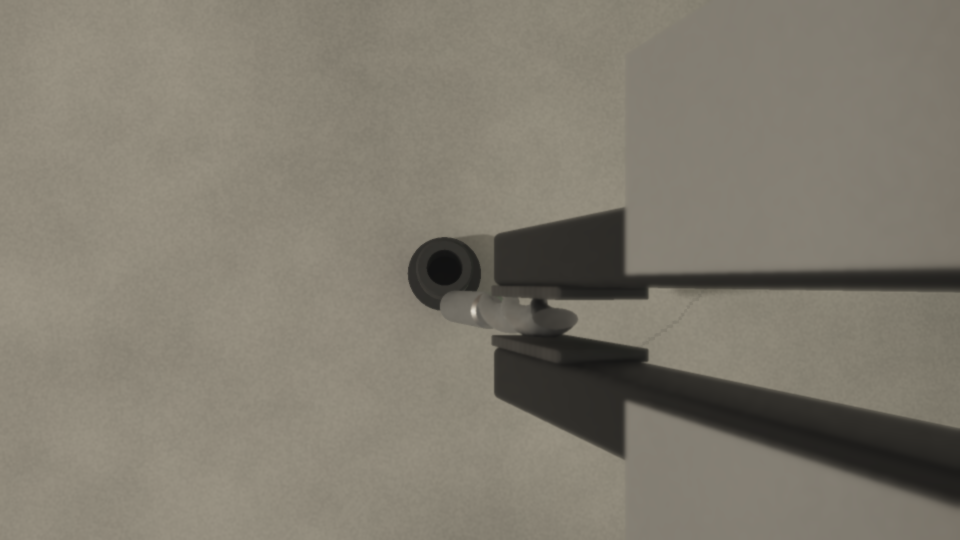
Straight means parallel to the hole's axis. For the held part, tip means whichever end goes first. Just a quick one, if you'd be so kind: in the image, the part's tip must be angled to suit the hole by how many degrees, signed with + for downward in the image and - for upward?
+3°

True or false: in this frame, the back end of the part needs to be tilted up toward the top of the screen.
True

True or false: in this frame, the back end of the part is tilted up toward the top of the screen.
False

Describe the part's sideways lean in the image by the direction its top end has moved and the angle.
Right, 10°

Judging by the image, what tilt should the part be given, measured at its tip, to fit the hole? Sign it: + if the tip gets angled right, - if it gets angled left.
10°

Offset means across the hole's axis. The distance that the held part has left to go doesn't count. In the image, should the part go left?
Yes

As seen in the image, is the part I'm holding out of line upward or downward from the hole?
downward
